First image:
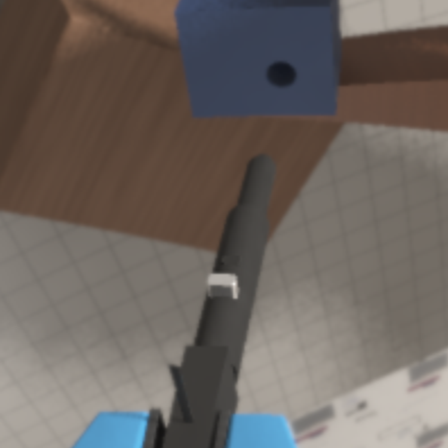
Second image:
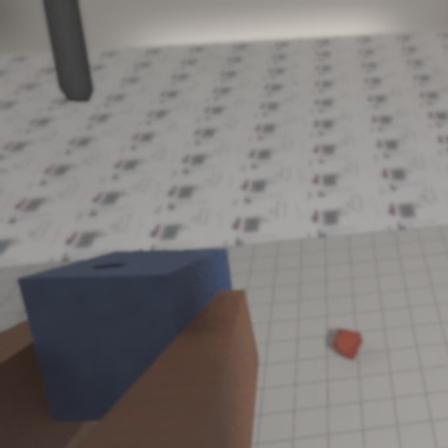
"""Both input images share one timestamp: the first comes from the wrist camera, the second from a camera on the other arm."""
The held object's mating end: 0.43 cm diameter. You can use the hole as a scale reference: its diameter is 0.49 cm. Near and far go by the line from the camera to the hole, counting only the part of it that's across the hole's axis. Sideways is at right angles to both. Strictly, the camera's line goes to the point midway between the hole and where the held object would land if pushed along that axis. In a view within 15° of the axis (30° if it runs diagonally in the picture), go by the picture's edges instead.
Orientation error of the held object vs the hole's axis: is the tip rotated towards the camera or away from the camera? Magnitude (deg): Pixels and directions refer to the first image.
towards, 0.4°

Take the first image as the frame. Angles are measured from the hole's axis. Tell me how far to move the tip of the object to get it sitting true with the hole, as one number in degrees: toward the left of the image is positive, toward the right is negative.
2.1°

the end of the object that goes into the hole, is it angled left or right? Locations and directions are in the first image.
right
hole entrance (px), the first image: (281, 74)
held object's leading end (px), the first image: (263, 161)
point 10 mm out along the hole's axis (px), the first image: (275, 106)
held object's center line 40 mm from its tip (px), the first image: (213, 370)
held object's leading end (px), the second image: (78, 100)
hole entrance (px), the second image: (111, 265)
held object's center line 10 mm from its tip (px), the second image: (65, 25)
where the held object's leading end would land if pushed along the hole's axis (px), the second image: (111, 265)
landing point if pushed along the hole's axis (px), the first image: (279, 74)

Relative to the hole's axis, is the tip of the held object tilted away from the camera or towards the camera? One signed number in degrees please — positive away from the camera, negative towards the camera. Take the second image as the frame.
-1.8

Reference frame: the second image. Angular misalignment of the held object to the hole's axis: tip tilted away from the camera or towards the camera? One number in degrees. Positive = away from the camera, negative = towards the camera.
-1.8
